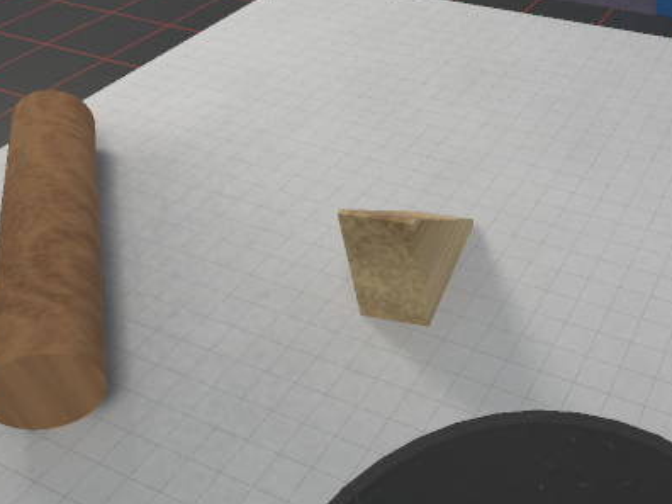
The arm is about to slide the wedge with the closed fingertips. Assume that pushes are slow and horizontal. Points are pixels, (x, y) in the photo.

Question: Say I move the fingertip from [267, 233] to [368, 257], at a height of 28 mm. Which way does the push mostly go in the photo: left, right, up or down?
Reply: right

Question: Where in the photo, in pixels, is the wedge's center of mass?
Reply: [408, 249]

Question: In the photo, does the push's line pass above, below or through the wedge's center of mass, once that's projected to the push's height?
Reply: Below it

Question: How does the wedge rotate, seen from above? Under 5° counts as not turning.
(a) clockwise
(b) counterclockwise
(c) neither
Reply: b
